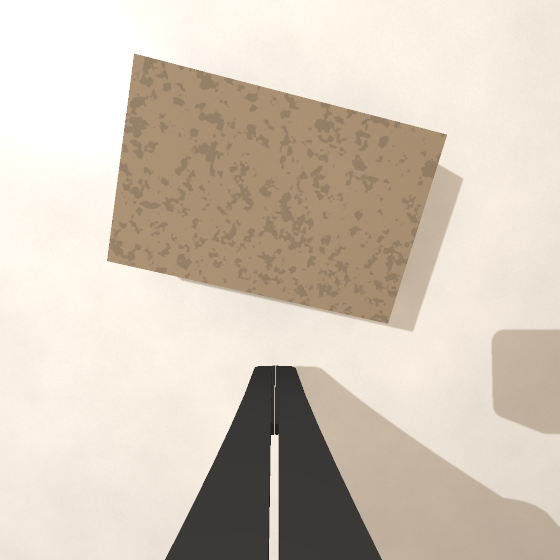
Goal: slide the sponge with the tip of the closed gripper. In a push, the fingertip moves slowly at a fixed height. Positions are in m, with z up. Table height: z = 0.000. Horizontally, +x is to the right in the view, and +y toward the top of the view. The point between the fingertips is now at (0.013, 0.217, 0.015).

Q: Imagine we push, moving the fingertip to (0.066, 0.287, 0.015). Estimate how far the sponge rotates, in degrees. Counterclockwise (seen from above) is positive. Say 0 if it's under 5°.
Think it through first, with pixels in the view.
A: The push goes from (275, 370) to (419, 189).
In the view, it goes mostly up.
The center of mass is at (272, 200).
The push's line passes right of the center of mass.
Pushing up, right of the center of mass, turns it counterclockwise.
Answer: 40

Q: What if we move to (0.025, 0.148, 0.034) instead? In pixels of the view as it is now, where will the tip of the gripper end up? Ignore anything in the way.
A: (305, 557)

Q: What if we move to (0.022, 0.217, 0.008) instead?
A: (295, 362)

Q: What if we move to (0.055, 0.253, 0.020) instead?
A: (388, 285)
